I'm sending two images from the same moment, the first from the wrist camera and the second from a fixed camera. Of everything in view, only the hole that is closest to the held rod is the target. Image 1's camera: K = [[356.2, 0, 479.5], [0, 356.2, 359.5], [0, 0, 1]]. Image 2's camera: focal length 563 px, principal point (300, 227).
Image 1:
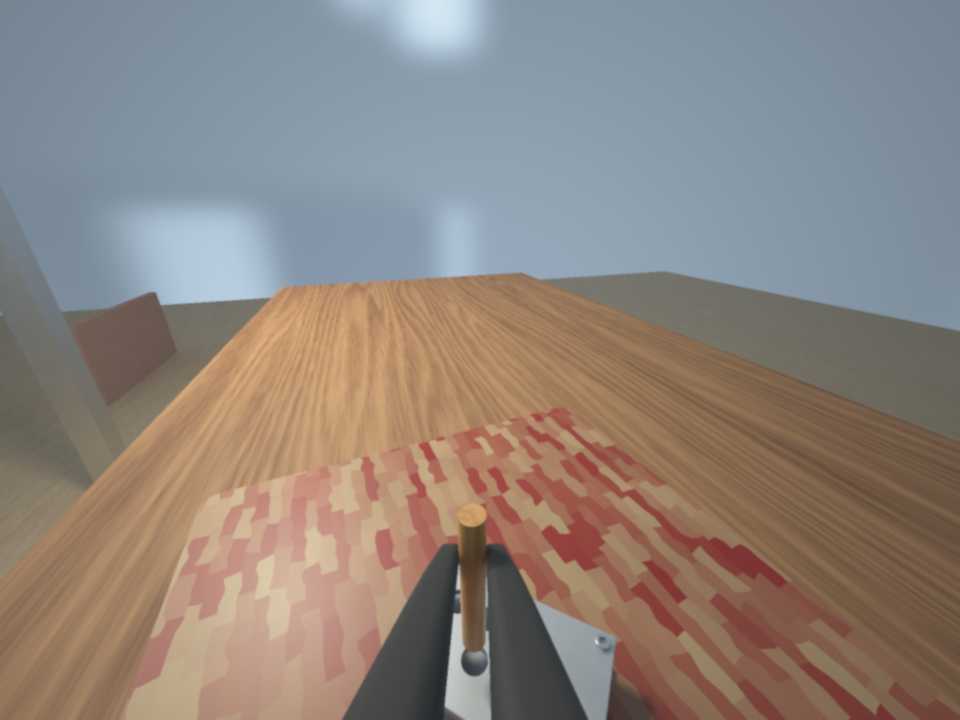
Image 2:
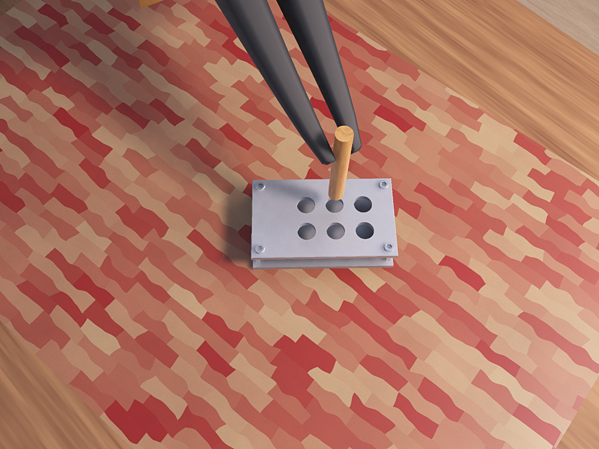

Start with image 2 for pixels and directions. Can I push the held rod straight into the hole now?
Yes. It's lined up and straight, so push it straight in.
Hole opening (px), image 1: (474, 659)
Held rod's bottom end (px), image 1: (474, 638)
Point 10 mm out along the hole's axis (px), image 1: (474, 645)
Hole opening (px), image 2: (334, 204)
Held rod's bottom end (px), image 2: (335, 193)
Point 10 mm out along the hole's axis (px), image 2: (335, 197)
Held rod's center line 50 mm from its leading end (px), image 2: (341, 152)
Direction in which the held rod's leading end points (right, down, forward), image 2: [-0.01, 0.40, 0.92]
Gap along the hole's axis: 16 mm
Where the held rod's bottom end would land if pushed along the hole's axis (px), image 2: (334, 204)
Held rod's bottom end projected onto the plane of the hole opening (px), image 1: (474, 661)
